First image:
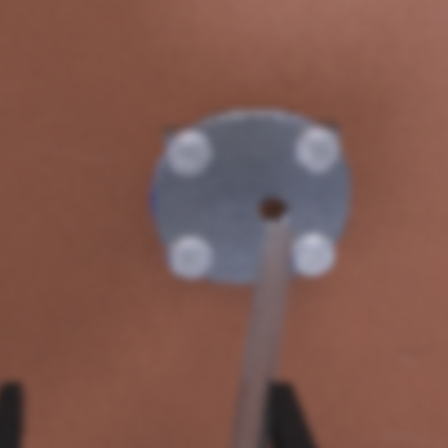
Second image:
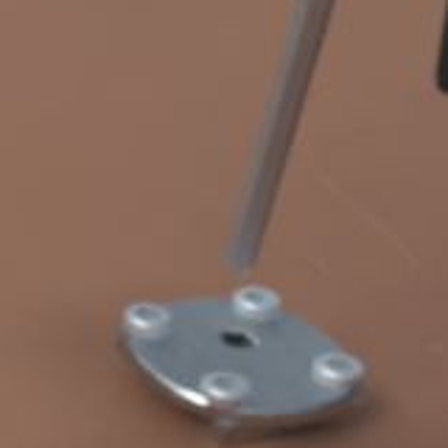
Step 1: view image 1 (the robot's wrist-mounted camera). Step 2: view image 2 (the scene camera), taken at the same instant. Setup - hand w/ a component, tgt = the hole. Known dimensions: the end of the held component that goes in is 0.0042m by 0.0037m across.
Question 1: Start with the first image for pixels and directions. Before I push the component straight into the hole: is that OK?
Not yet. Swing the component's back end 9° to the right, pivoting on its tip. Shift the component 2 mm further from the camera. Then guide it straight in.
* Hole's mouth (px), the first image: (273, 211)
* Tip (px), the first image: (278, 233)
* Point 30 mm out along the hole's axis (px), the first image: (293, 317)
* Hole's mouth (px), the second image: (237, 338)
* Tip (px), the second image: (237, 264)
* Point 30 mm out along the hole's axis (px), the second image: (274, 127)
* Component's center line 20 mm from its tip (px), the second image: (277, 133)
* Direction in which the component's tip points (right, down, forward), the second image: [-0.18, 0.86, 0.48]
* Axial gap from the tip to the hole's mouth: 11 mm
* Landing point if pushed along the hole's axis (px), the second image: (224, 341)
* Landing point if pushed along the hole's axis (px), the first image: (272, 198)

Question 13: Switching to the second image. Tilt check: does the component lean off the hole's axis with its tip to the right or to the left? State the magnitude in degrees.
6° left

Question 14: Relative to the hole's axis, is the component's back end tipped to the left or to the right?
Right
